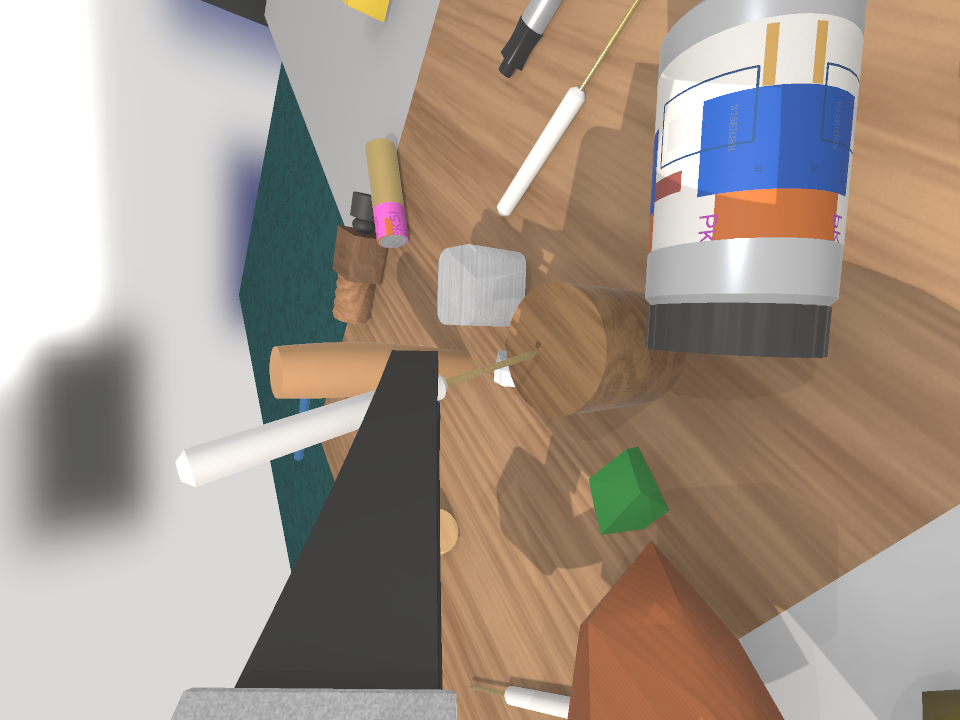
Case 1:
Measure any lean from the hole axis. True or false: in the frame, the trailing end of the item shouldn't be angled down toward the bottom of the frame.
True

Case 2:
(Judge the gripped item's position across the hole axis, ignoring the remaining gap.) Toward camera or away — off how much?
1.8 mm toward the camera.

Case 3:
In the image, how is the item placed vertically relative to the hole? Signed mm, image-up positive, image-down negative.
-2.4 mm

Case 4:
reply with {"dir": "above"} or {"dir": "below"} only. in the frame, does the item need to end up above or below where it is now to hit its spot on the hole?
{"dir": "above"}

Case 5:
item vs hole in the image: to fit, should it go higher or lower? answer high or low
high
